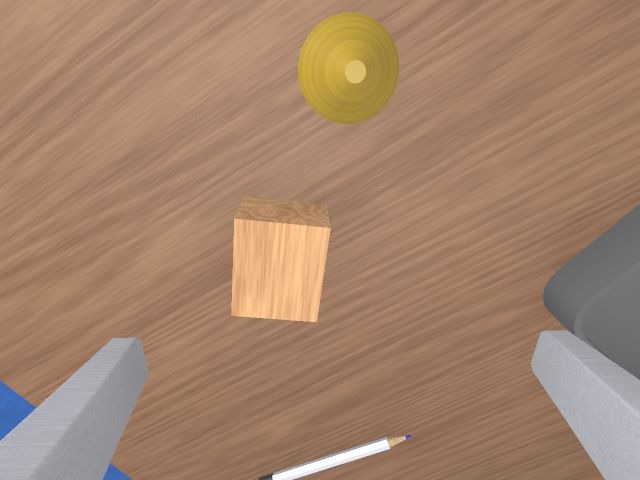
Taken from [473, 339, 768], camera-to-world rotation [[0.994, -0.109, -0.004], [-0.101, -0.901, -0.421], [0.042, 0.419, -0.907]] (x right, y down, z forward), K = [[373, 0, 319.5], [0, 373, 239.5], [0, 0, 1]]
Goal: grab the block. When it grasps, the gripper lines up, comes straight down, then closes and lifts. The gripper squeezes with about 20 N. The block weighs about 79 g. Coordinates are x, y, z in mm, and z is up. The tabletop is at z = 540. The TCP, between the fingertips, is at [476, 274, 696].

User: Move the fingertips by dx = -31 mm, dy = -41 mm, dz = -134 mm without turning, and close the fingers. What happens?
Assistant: It's held firmly, and lifts cleanly.
